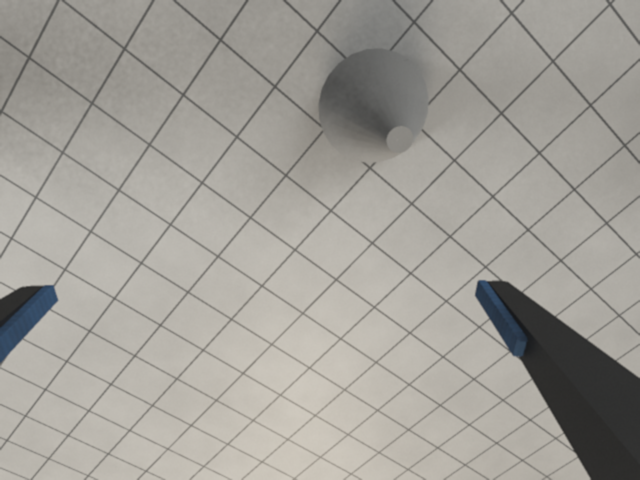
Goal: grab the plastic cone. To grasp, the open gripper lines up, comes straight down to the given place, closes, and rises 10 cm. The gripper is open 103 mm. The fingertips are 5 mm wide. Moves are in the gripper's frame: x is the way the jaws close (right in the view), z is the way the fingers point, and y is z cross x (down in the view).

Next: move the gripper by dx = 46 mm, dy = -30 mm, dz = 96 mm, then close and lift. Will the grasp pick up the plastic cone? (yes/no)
no

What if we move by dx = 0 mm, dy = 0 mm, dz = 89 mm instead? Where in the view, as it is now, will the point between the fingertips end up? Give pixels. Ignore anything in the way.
(285, 178)

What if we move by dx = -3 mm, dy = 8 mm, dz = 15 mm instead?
(264, 286)
